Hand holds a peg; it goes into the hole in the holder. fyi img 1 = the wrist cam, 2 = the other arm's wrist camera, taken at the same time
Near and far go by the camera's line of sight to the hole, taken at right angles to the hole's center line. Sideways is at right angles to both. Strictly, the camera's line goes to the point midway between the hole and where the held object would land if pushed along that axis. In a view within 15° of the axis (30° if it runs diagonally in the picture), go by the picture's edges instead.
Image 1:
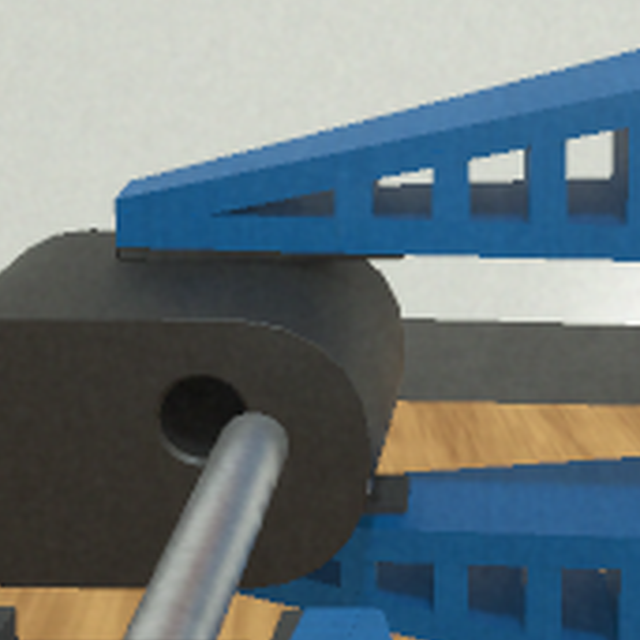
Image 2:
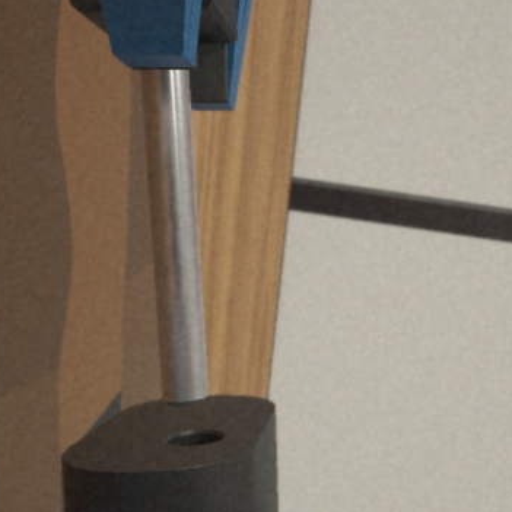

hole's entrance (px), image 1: (201, 419)
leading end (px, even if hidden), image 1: (255, 441)
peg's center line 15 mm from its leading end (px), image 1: (209, 548)
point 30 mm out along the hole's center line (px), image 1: (73, 639)
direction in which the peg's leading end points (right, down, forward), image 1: [-0.04, -0.21, 0.98]
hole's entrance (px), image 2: (194, 437)
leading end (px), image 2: (185, 403)
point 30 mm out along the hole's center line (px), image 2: (183, 149)
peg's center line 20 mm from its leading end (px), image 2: (172, 199)
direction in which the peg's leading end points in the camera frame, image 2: [0.03, 0.99, 0.11]
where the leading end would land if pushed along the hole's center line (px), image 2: (187, 449)
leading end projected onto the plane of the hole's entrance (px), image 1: (268, 415)
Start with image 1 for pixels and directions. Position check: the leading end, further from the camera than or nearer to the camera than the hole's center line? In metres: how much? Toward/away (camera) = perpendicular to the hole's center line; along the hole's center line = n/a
0.0024 m nearer
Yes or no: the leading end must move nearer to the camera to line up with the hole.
no
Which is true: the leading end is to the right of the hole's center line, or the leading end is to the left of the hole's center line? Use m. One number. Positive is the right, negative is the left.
0.0037
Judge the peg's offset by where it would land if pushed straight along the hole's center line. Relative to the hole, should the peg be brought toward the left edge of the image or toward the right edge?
It should be brought toward the left edge.
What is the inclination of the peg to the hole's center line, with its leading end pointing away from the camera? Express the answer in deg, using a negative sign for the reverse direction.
-1
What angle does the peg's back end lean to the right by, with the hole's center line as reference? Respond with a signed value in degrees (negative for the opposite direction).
1
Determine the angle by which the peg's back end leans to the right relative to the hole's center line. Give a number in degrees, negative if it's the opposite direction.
1
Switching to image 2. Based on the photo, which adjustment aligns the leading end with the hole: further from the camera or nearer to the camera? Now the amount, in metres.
0.0044 m further
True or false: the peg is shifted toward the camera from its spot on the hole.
True
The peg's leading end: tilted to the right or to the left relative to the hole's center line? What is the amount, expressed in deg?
1° right
